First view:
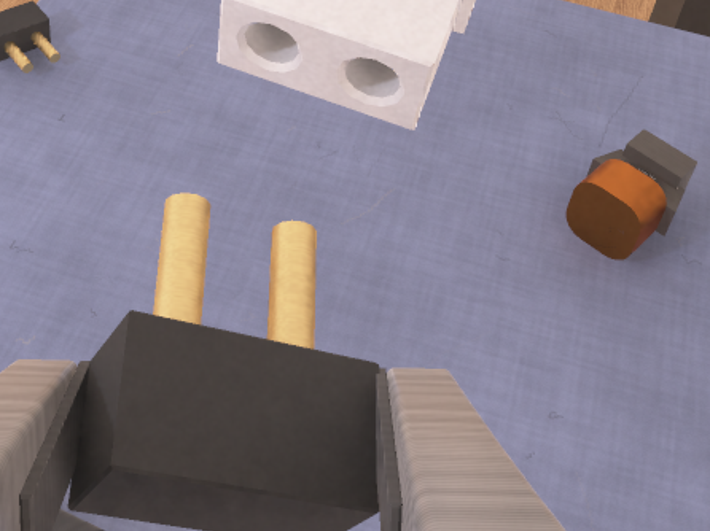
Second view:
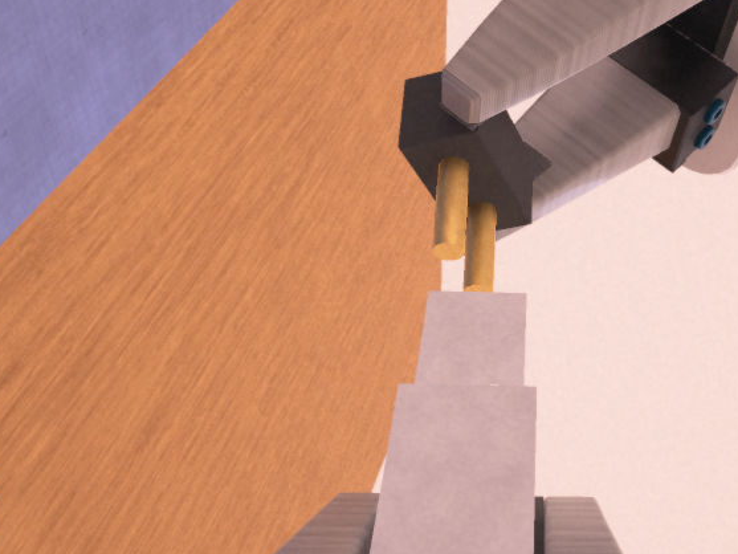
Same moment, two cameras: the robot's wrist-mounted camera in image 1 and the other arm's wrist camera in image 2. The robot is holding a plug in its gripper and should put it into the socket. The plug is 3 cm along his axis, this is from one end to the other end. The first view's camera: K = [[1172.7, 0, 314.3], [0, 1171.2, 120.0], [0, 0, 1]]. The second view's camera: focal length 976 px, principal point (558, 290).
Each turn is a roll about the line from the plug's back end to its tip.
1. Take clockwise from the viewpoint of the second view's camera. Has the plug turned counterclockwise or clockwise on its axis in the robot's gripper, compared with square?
counterclockwise
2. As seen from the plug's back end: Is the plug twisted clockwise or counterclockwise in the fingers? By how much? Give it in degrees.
clockwise, 25°
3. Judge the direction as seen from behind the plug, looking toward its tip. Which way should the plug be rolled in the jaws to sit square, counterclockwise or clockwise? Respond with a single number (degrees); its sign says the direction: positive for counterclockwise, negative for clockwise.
25
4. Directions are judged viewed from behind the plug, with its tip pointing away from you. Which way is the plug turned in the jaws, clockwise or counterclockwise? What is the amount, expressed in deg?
clockwise, 25°
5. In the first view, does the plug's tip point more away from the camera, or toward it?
away
